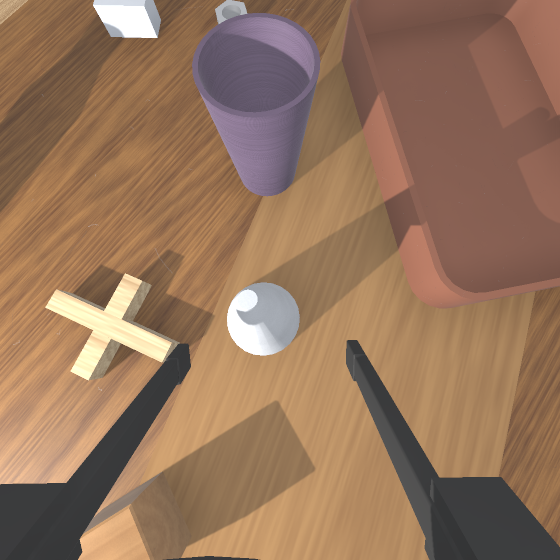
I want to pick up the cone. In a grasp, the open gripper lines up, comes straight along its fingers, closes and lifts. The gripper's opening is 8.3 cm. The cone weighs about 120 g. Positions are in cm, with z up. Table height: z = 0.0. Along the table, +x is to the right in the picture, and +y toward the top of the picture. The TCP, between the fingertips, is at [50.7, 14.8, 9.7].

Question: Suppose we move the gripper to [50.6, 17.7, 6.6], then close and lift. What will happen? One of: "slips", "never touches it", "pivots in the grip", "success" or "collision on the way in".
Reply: success

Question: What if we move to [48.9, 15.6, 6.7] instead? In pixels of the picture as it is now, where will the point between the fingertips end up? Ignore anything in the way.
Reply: [242, 339]

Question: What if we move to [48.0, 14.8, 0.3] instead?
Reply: [243, 350]

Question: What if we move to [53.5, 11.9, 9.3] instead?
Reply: [320, 410]

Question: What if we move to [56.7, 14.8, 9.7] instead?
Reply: [380, 353]

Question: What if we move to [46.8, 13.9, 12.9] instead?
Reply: [171, 377]

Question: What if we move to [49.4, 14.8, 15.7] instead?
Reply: [217, 359]

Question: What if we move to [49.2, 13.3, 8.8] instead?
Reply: [242, 381]

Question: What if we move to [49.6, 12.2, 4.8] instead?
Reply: [255, 391]
